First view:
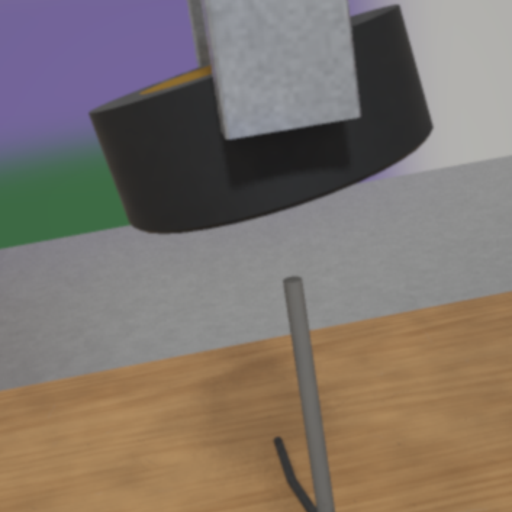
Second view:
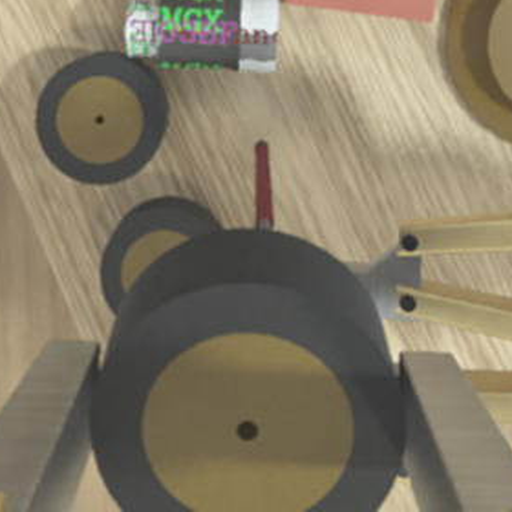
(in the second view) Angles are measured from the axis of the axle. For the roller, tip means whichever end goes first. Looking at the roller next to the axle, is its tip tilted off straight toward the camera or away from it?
Its tip is tilted off toward the camera.

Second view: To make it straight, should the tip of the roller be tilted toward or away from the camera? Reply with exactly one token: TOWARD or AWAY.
AWAY

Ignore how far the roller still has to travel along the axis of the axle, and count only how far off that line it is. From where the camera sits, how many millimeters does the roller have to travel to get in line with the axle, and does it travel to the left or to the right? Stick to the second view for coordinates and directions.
4.2 mm, to the right

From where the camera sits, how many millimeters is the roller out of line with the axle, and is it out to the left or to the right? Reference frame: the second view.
4.2 mm, to the left

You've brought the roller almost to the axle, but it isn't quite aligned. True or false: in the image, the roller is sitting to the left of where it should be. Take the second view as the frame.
True
